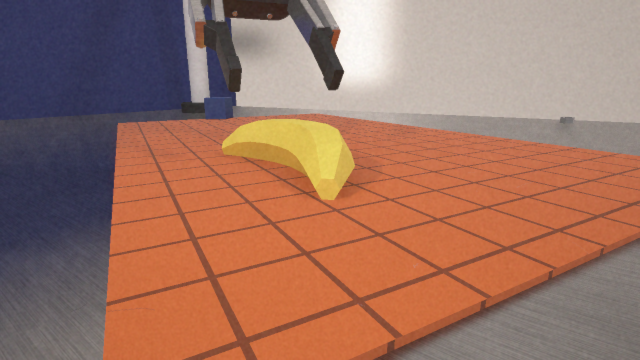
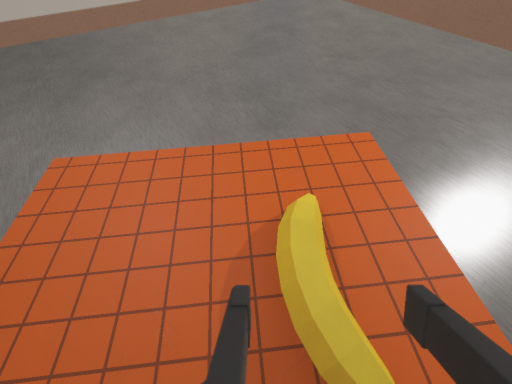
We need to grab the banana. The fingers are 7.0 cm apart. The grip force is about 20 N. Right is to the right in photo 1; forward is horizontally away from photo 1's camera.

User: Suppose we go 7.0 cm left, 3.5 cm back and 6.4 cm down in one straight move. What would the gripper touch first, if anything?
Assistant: The banana
